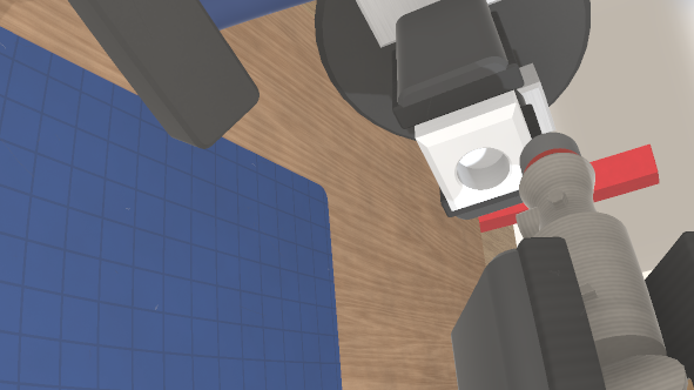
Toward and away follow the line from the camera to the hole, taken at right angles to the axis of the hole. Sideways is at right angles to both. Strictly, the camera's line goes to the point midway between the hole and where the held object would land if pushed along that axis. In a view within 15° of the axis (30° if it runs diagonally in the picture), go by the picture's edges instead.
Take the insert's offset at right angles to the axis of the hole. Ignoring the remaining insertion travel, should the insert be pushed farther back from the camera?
Yes.
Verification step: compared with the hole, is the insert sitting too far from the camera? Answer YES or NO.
NO
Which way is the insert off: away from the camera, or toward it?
toward
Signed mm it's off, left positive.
-12.8 mm
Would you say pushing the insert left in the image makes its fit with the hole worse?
No
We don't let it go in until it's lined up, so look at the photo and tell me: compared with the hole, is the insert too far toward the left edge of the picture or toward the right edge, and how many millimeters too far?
Toward the right edge, 12.8 mm
